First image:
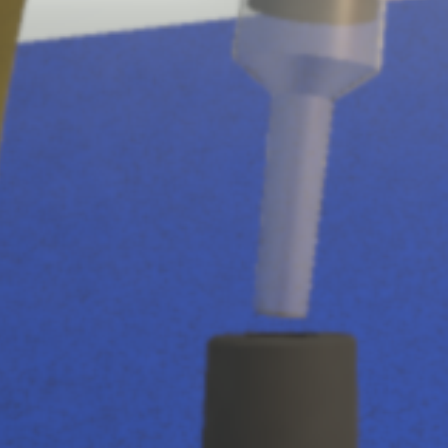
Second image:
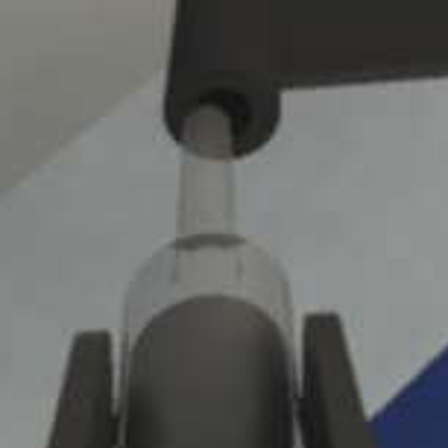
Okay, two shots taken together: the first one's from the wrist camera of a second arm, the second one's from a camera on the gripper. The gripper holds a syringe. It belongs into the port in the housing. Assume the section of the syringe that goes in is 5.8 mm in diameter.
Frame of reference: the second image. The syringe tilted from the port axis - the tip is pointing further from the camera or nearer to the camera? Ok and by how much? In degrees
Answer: 5° further
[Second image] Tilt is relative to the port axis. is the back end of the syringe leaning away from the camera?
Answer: no
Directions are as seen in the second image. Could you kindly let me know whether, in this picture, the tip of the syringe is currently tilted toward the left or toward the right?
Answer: The tip is tilted toward the left.
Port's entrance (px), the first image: (282, 335)
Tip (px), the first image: (279, 314)
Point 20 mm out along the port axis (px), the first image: (287, 93)
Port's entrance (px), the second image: (221, 113)
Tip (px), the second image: (206, 125)
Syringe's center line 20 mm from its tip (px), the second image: (207, 294)
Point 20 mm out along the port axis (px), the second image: (211, 294)
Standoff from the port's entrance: 1.5 mm
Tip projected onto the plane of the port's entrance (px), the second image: (207, 114)
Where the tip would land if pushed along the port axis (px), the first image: (279, 334)
